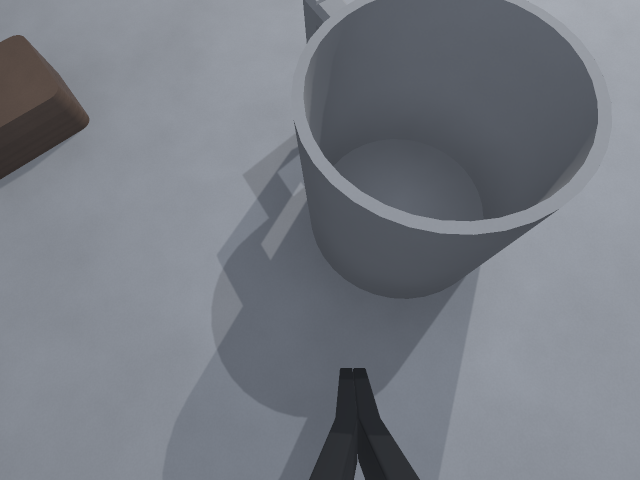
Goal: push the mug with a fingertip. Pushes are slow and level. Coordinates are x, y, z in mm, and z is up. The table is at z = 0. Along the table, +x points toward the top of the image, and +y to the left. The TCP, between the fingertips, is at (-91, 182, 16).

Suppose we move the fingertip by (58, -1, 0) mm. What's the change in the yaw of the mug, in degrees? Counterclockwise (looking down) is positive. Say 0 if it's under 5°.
-10
